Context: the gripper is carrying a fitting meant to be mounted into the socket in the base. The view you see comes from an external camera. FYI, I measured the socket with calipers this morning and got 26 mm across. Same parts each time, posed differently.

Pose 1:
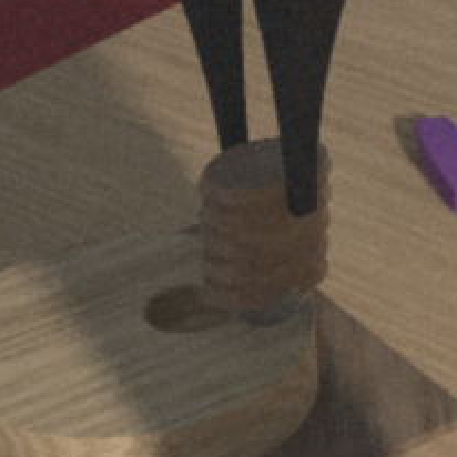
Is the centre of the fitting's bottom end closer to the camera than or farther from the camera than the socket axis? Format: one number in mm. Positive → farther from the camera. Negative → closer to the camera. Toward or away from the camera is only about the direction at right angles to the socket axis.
-7.2
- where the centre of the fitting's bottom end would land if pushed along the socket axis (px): [264, 312]

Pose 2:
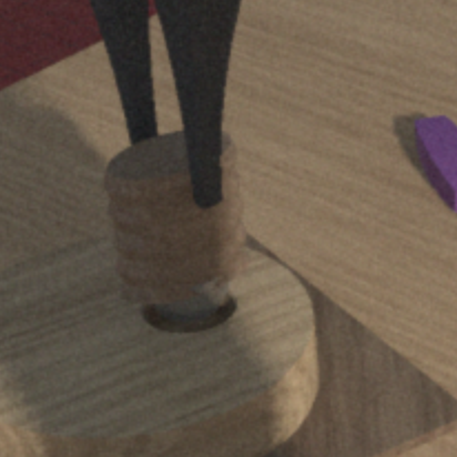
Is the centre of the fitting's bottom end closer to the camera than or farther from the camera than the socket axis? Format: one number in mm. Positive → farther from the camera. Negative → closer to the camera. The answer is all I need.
0.0
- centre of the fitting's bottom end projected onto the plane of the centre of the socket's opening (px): [189, 306]

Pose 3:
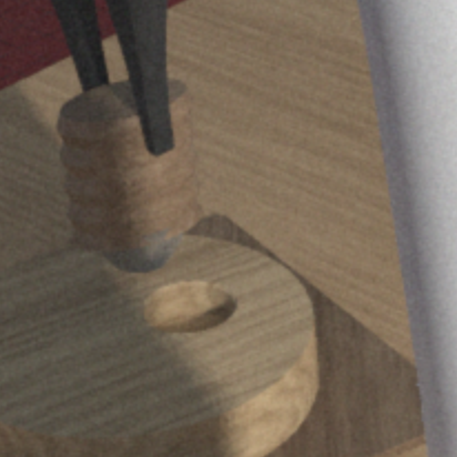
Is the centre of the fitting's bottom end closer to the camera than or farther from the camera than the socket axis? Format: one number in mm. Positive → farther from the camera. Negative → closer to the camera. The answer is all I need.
7.5
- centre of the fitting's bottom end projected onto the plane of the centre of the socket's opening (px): [146, 297]

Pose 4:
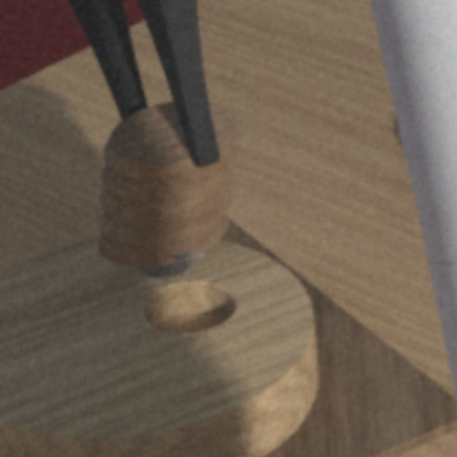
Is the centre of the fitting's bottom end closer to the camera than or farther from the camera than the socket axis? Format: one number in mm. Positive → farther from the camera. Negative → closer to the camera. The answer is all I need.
12.0
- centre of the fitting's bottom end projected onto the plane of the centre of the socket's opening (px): [165, 287]

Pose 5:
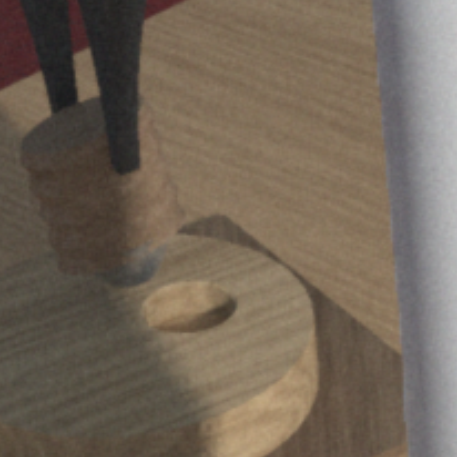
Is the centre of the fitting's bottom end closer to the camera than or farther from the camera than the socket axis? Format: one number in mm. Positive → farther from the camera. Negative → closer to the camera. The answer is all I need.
8.5
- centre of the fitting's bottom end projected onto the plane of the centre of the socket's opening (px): [136, 297]

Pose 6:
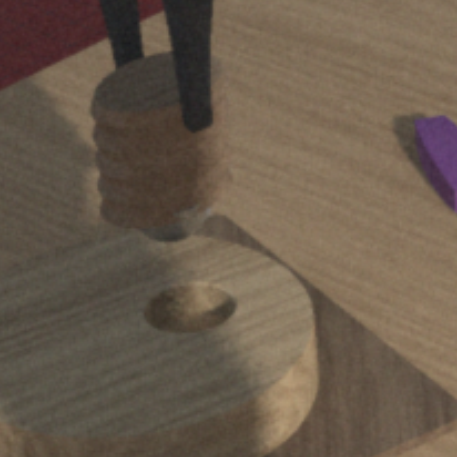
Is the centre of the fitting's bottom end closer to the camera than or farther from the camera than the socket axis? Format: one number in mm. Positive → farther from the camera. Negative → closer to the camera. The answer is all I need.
4.5
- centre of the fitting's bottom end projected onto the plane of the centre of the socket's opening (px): [179, 299]

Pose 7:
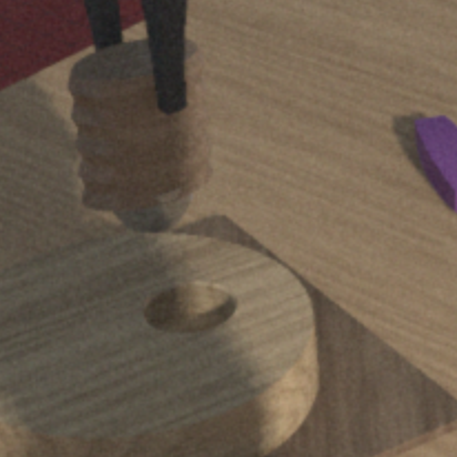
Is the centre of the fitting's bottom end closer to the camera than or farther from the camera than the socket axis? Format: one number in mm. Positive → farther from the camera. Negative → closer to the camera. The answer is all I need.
13.8
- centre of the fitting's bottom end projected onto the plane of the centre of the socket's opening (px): [161, 284]

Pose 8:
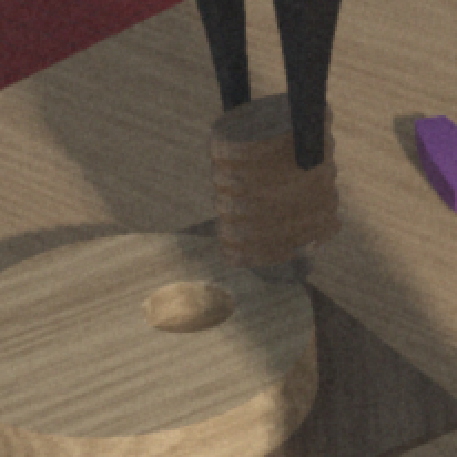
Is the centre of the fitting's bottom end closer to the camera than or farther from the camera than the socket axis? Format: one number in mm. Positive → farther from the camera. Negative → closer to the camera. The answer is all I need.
6.3
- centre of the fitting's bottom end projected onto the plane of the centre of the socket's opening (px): [285, 285]
